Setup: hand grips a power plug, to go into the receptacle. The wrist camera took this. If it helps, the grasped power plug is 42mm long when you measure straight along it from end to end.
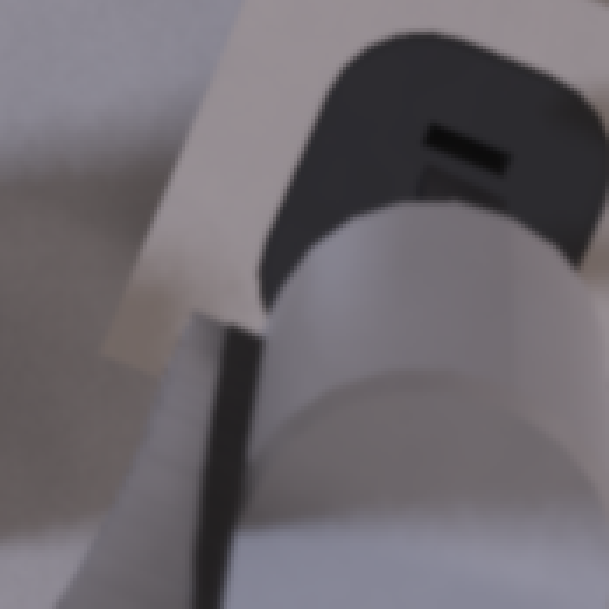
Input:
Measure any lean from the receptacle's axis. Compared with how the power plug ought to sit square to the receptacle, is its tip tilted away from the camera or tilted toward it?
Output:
Toward it

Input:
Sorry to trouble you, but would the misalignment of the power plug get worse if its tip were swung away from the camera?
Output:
No

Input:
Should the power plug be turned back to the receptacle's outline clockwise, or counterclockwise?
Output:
counterclockwise

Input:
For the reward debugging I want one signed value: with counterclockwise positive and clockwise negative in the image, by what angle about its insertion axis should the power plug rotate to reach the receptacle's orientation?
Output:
3°

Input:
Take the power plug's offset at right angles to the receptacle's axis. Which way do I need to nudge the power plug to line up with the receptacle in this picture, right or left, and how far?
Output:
Right, 1 mm
